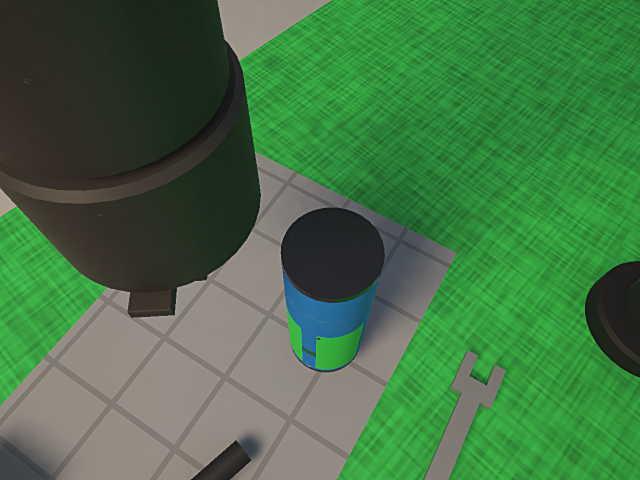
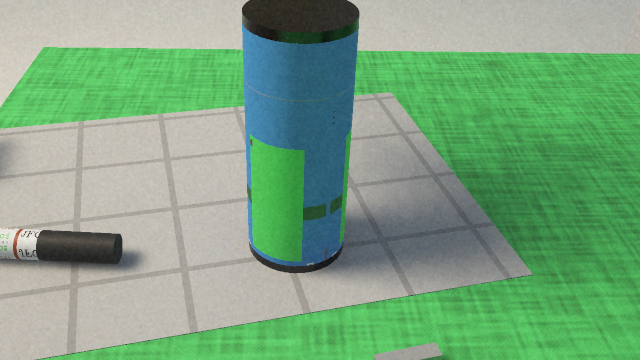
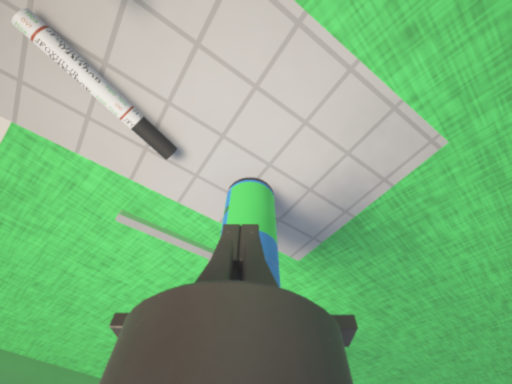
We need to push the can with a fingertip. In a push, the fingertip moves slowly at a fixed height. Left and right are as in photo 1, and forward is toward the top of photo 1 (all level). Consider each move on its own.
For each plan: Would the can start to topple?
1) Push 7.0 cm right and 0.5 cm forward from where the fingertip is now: Yes
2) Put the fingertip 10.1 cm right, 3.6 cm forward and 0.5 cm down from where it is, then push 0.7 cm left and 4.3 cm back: Yes
